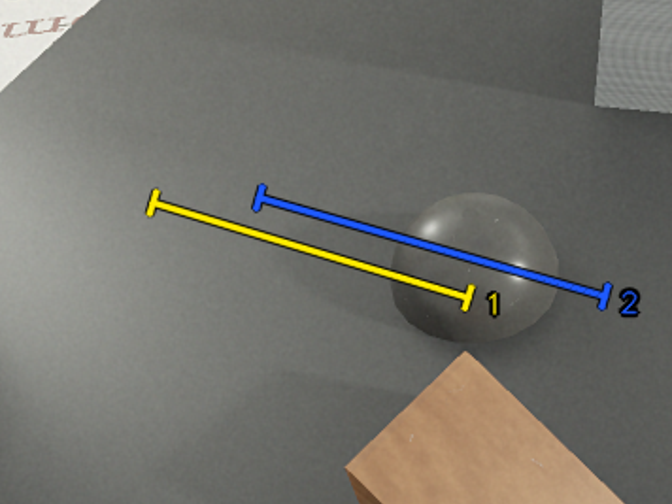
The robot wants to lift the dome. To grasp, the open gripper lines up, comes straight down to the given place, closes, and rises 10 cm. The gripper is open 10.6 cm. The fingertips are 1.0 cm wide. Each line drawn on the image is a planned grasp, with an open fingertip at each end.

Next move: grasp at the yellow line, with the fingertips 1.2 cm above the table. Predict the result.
A finger hits the dome on the way in.
